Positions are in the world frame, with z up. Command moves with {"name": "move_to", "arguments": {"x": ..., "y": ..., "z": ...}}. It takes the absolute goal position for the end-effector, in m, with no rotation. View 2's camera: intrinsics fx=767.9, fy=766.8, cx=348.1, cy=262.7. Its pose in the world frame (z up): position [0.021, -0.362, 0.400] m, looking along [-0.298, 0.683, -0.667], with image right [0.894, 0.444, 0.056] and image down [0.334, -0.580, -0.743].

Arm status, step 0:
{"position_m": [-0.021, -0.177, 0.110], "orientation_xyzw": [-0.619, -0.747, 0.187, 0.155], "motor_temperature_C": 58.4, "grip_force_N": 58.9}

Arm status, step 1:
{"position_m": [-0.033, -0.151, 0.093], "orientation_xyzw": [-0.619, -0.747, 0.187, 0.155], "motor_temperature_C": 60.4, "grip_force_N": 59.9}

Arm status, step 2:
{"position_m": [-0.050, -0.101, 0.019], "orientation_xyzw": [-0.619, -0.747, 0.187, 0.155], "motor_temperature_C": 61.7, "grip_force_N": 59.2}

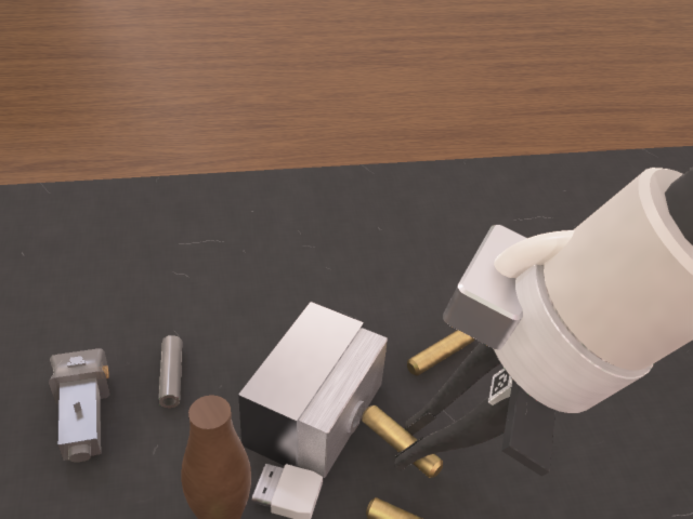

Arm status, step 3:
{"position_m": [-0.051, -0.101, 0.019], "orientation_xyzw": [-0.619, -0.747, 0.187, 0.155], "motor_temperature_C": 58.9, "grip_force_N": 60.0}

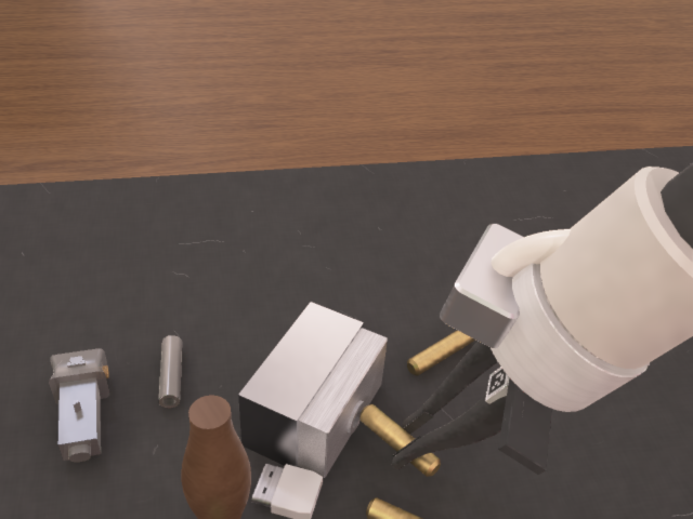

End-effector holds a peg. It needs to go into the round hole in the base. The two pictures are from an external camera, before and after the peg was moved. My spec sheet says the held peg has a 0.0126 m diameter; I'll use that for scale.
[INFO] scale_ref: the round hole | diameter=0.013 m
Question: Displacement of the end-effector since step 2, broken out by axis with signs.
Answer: [-0.001, 0.000, 0.000]
